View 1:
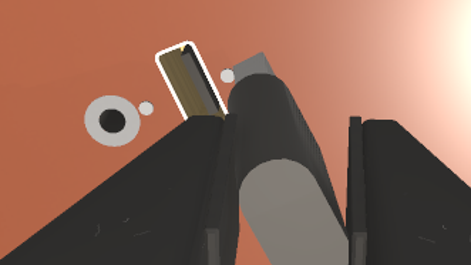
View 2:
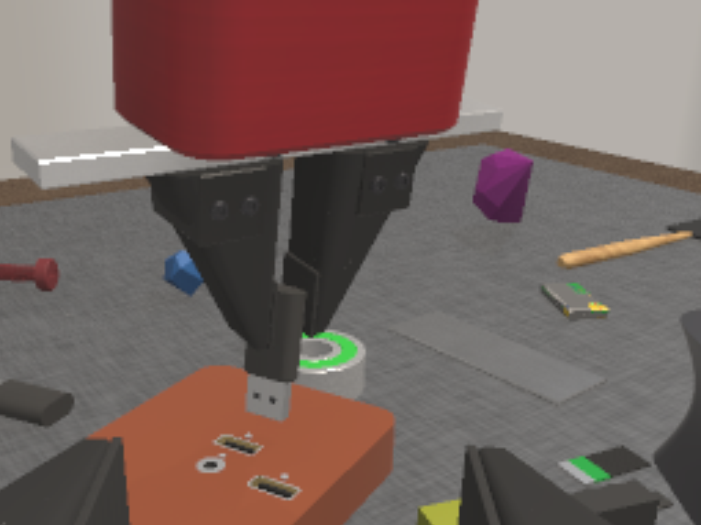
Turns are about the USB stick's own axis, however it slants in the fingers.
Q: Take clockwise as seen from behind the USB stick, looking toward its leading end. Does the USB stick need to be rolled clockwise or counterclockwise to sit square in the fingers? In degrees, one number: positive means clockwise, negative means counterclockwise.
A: +27
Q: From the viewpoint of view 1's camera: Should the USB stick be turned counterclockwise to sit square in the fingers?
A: No
